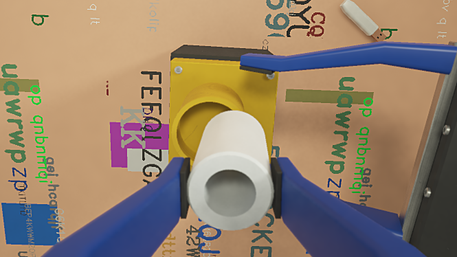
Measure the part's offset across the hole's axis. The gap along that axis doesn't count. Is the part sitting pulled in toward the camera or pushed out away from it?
Pushed out away from the camera, 1 mm.
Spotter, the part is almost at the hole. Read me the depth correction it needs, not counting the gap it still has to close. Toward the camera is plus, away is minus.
+1 mm
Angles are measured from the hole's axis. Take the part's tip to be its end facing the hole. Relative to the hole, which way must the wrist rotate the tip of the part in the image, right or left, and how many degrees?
Left, 2.7 degrees
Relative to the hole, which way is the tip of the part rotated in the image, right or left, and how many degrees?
Right, 2.7 degrees
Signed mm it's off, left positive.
-13 mm
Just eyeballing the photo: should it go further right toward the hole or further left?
It should go further left.
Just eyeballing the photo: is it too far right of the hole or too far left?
It's too far right.
